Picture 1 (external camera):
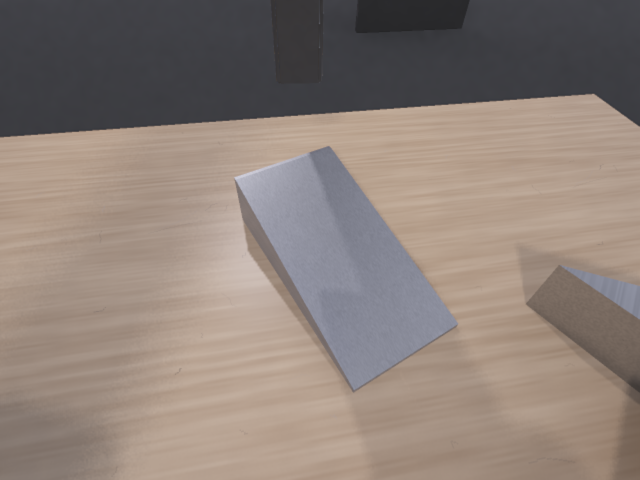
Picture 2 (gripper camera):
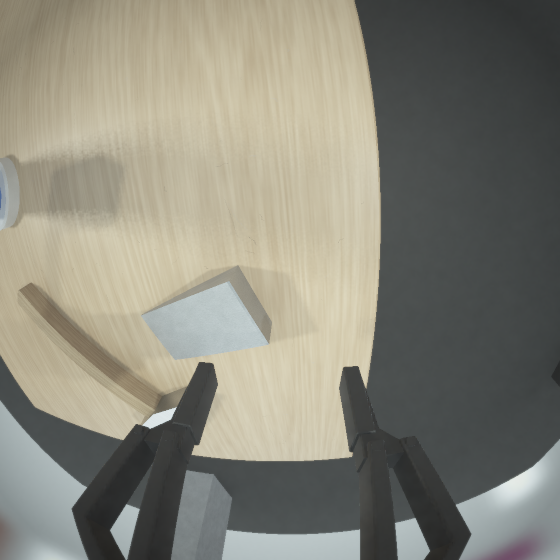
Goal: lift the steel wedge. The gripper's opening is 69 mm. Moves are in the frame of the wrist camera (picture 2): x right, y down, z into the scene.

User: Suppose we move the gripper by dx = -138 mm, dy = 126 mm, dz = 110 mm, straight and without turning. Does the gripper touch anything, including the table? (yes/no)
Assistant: no

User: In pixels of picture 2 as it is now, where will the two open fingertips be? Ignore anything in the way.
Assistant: (137, 426) and (187, 437)

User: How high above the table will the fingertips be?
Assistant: 39 mm

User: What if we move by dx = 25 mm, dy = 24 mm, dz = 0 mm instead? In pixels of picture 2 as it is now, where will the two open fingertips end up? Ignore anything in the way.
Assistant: (260, 413) and (377, 410)

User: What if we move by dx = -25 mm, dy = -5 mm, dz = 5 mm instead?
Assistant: (177, 360) and (294, 368)

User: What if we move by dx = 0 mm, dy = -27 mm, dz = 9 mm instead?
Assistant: (217, 324) and (339, 326)

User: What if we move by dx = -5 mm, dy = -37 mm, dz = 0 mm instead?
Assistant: (205, 308) and (334, 310)

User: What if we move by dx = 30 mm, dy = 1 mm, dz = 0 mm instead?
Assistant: (269, 377) and (389, 375)

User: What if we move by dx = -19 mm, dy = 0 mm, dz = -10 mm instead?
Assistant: (178, 377) and (308, 386)

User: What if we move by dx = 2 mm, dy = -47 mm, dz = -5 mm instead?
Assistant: (214, 292) and (349, 293)

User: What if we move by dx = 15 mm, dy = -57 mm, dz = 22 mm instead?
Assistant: (245, 273) and (357, 274)
